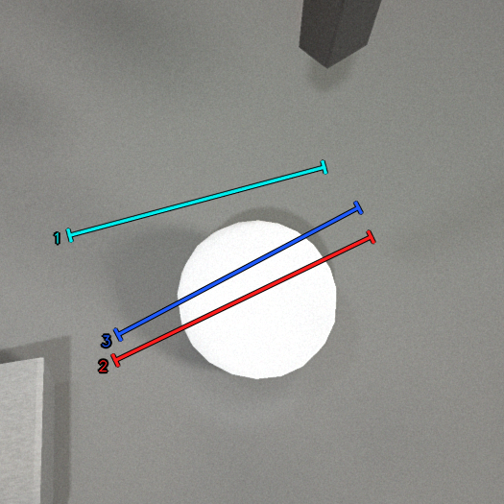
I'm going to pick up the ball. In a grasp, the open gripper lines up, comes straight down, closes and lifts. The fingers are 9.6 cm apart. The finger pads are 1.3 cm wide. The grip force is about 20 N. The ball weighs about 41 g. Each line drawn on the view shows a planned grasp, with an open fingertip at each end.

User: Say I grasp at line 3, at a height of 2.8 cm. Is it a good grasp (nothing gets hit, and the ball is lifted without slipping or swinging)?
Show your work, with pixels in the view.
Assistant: Open fingertips: (118, 334) and (358, 207)
Way in: clear.
The fingers overlap it by 2.3 cm from their tips.
Width at the pads: 4.8 cm
Once gripped, the pads press on it about 15° from head-on.
Weight: about 41 g
Center of mass: (255, 298), 1.0 cm horizontally from the middle of where it's gripped
The pads can hold that.
Answer: Yes.
